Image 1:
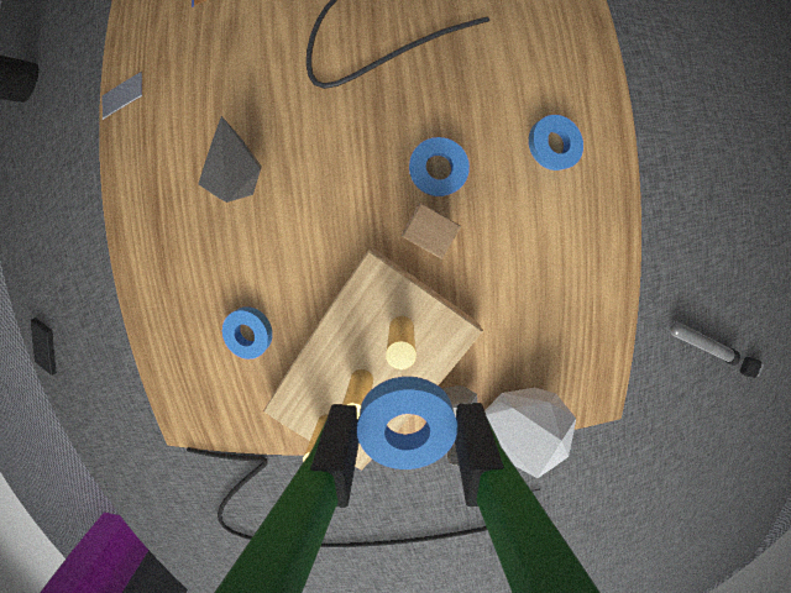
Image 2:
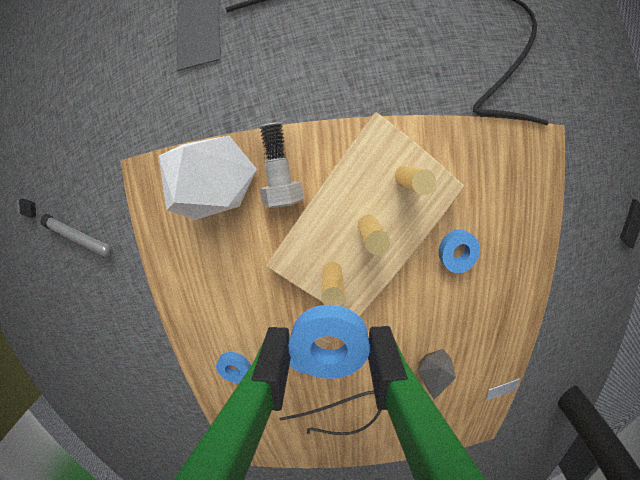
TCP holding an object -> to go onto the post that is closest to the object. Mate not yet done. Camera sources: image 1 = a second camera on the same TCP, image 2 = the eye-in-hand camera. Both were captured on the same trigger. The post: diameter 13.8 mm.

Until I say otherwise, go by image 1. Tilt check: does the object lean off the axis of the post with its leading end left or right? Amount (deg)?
left, 2.6 degrees
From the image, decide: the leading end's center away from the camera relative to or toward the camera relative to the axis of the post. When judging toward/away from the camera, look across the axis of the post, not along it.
away
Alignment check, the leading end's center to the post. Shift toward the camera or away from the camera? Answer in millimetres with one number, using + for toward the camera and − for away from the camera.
4.6
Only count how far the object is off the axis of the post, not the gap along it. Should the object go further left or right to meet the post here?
left
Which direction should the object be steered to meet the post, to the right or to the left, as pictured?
It should be steered to the left.
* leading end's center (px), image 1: (406, 417)
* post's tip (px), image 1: (400, 355)
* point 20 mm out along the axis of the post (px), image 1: (400, 375)
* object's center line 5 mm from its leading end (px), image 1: (406, 425)
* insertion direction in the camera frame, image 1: [0.03, -0.25, 0.97]
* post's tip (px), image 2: (333, 297)
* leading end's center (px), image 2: (329, 336)
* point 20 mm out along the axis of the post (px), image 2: (333, 316)
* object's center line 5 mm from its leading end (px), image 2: (329, 343)
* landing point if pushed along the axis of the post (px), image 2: (329, 290)
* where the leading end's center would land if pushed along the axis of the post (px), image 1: (405, 364)
